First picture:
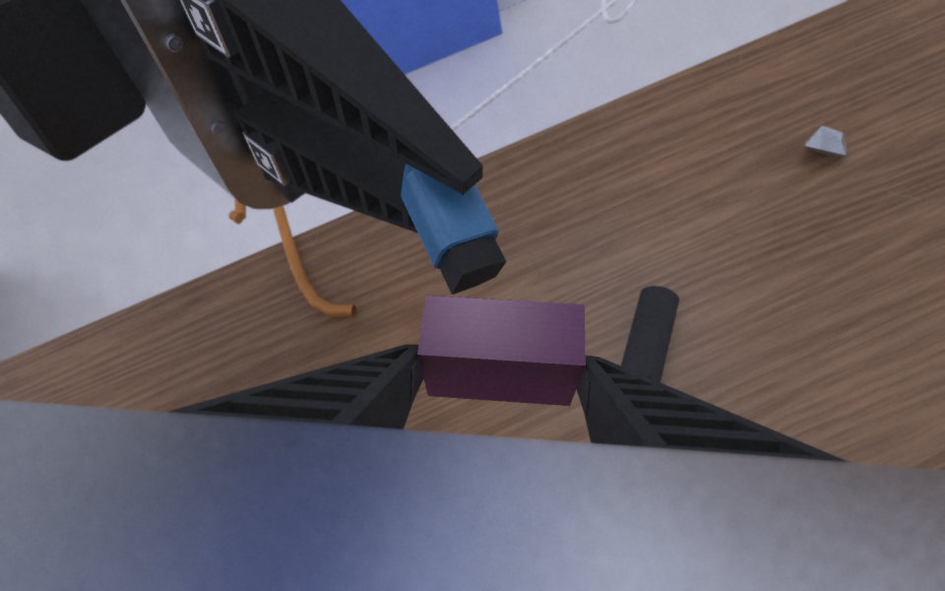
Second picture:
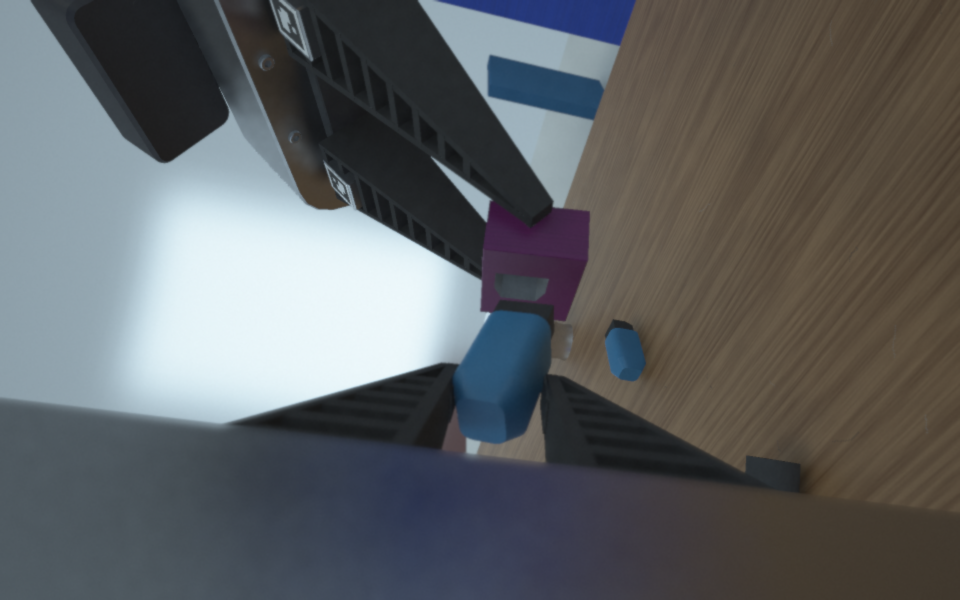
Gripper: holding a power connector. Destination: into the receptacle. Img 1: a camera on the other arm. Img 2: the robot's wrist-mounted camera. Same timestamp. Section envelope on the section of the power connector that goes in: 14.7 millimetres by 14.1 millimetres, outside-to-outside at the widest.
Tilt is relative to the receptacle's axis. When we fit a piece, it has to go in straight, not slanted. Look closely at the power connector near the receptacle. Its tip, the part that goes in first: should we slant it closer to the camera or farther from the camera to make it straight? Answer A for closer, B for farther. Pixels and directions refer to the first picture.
A
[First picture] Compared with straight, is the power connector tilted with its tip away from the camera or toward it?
It's tilted with its tip away from the camera.
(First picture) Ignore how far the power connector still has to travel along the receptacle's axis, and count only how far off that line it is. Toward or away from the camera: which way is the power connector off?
Away from the camera
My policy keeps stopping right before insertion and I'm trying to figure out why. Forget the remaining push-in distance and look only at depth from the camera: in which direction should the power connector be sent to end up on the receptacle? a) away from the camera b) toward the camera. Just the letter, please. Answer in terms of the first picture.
b
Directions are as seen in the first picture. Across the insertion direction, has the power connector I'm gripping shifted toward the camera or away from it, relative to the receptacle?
It has shifted away from the camera.
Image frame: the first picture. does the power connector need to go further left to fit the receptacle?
no
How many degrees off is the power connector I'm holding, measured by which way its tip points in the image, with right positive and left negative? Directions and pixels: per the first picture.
29°
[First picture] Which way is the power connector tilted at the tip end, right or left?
Right
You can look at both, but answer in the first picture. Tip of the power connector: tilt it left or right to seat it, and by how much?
Left by 29°
